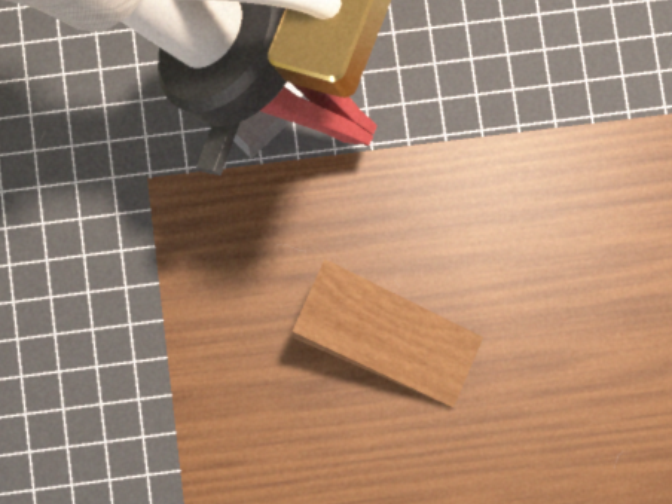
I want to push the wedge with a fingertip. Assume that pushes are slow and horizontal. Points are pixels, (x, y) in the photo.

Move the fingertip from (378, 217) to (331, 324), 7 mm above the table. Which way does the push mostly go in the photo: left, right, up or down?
down

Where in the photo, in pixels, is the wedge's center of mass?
(366, 325)

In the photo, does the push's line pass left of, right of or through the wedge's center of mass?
Left of it

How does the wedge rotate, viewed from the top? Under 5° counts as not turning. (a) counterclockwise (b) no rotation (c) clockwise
a
